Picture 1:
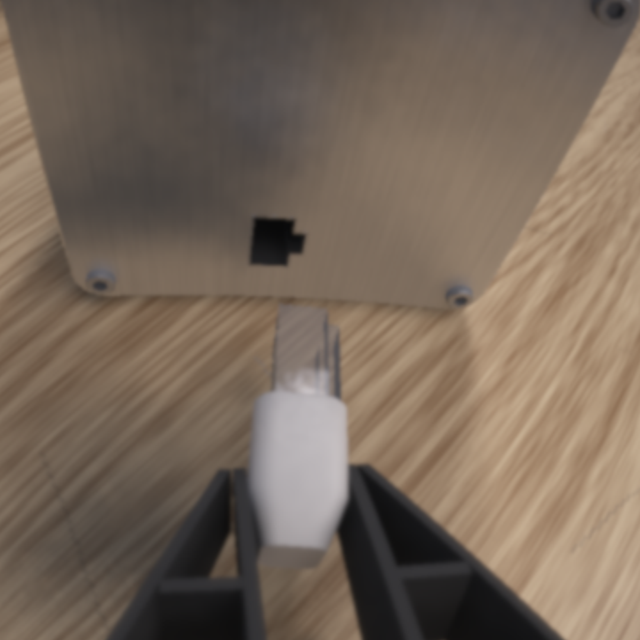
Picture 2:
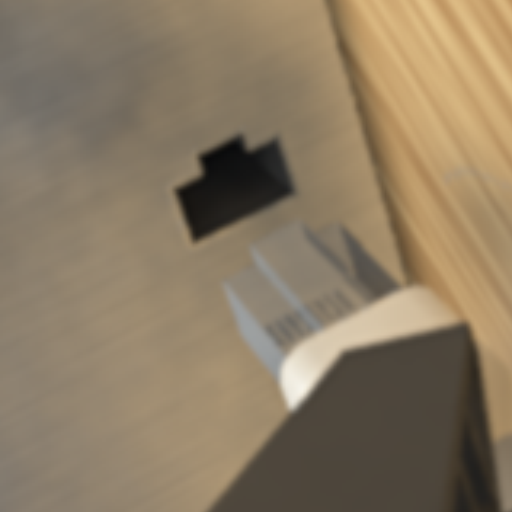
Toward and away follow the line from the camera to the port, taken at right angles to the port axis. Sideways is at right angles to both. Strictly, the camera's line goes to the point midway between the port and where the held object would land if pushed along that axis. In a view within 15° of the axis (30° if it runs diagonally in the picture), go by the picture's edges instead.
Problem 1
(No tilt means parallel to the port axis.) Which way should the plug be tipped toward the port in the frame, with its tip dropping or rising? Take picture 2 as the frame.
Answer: dropping

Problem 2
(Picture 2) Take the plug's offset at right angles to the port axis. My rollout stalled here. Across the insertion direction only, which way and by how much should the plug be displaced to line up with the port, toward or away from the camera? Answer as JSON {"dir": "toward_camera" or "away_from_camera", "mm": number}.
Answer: {"dir": "away_from_camera", "mm": 4}

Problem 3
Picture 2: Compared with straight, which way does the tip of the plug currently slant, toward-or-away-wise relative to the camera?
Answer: Toward the camera
